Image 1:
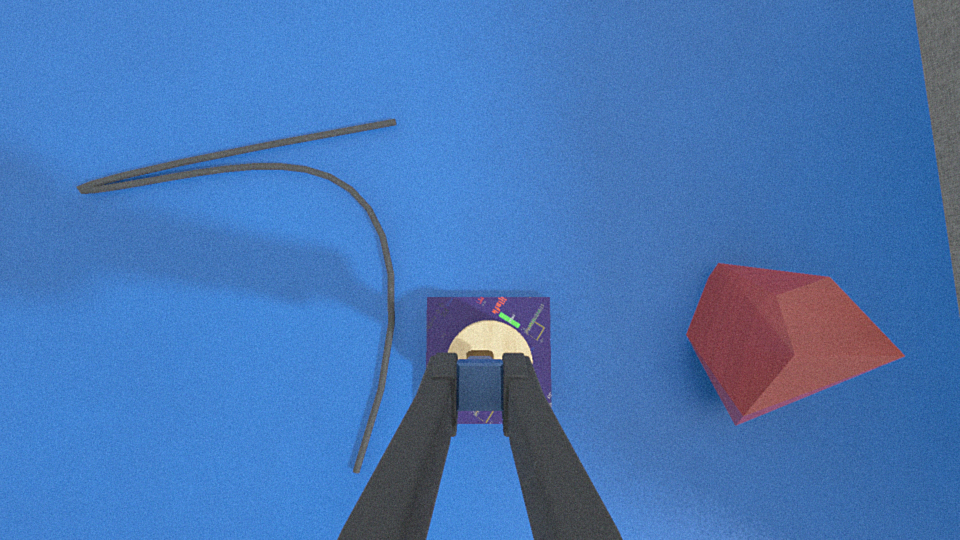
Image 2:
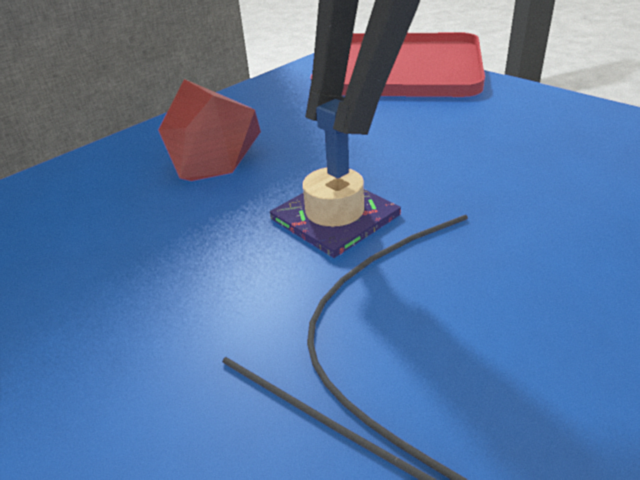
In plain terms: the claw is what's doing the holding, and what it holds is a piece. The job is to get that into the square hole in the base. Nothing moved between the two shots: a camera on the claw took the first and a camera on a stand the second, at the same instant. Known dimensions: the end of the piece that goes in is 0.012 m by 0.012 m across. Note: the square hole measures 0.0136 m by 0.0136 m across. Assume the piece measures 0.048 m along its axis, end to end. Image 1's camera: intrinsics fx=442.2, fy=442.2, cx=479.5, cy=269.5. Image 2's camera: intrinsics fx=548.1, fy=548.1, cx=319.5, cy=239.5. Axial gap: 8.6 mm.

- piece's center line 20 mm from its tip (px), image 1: (480, 375)
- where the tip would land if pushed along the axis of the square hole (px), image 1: (480, 366)
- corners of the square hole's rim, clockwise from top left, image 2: (323, 184), (337, 176), (351, 183), (337, 191)
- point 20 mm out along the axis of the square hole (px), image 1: (479, 369)
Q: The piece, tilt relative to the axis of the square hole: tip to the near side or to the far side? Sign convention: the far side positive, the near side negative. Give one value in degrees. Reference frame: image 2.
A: -0.5
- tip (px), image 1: (480, 369)
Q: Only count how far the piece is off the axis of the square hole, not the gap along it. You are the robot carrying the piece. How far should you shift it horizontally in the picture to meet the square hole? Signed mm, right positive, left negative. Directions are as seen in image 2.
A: -0.8 mm
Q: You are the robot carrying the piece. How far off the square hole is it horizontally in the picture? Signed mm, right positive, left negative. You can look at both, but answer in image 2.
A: +0.8 mm
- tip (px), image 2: (338, 172)
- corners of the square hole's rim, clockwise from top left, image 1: (465, 350), (494, 350), (494, 378), (465, 378)
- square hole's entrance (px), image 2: (337, 184)
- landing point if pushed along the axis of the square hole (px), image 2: (338, 183)
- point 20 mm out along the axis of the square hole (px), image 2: (336, 158)
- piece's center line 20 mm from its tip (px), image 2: (337, 146)
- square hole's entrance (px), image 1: (479, 364)
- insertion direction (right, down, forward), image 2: [0.06, 0.79, 0.61]
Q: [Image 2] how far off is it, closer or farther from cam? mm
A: farther, 0.8 mm
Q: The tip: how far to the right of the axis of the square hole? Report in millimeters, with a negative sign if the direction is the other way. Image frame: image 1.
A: 0.0
